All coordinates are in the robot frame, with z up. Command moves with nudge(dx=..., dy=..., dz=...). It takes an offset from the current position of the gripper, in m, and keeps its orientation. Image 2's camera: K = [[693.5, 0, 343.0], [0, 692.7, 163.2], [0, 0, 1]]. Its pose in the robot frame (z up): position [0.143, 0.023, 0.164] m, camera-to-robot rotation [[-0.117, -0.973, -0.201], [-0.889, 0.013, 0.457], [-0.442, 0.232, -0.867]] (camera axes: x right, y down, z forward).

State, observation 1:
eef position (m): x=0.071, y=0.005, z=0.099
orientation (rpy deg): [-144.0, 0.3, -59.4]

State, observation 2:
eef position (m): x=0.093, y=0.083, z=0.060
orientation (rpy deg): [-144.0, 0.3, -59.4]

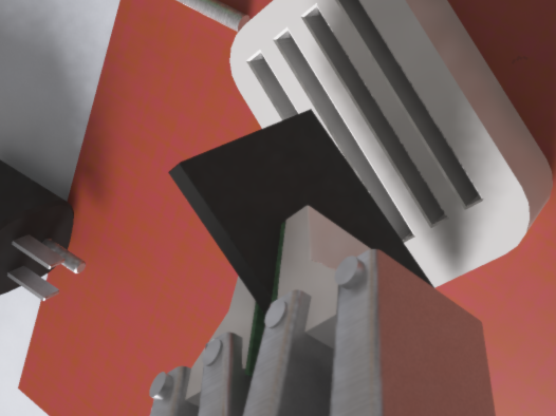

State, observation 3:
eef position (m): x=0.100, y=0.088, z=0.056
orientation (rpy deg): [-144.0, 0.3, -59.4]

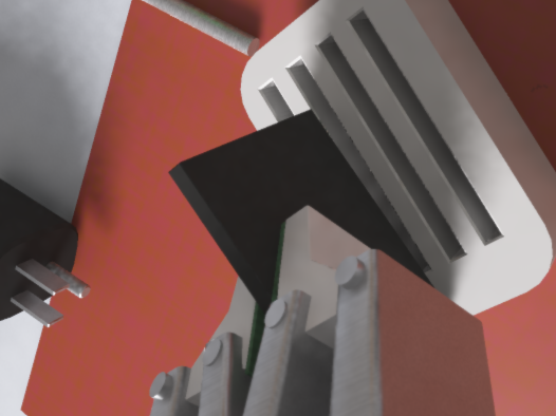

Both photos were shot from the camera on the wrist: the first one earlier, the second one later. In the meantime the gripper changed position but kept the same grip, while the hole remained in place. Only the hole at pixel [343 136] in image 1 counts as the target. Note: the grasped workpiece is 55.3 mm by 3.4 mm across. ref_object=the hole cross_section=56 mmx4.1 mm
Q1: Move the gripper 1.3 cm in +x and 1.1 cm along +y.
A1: nudge(dx=0.013, dy=0.011, dz=0.000)
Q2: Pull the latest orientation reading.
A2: [-144.0, 0.3, -59.4]
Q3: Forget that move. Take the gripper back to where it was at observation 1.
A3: nudge(dx=-0.029, dy=-0.083, dz=0.043)
